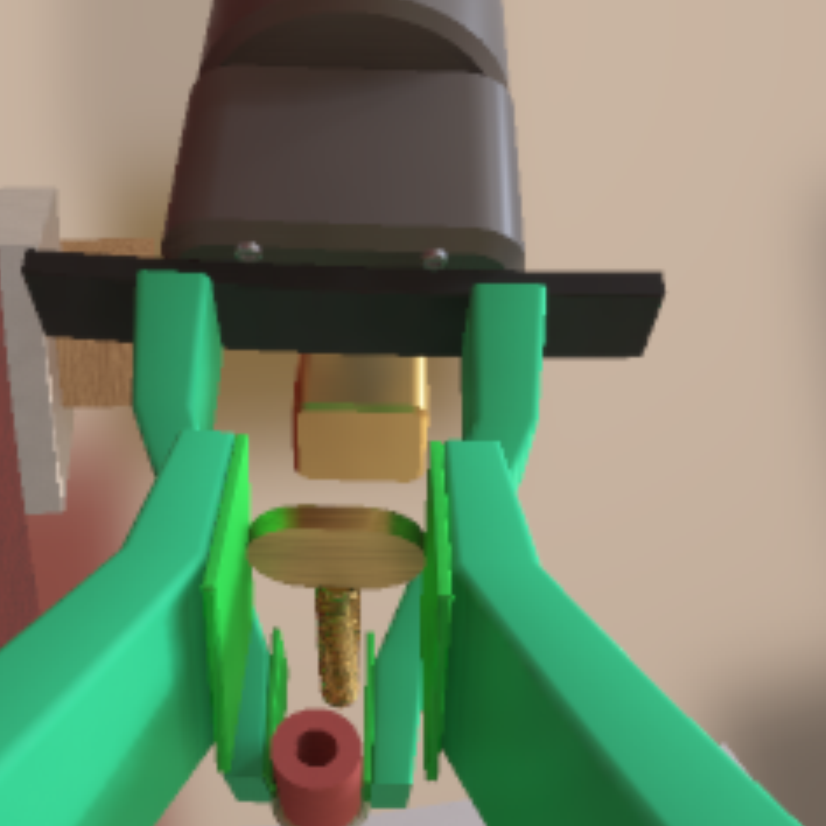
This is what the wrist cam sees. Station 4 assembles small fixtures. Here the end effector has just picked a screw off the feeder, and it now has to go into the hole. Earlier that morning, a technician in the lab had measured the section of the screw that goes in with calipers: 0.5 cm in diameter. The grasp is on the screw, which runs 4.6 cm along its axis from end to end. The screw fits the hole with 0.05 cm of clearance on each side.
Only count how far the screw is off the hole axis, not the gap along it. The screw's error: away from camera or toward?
Away from the camera.

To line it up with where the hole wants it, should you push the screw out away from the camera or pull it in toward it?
Pull in

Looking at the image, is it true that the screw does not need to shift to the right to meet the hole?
Yes

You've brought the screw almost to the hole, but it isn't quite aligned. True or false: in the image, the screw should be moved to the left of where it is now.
True

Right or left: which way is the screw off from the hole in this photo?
It's off to the right.
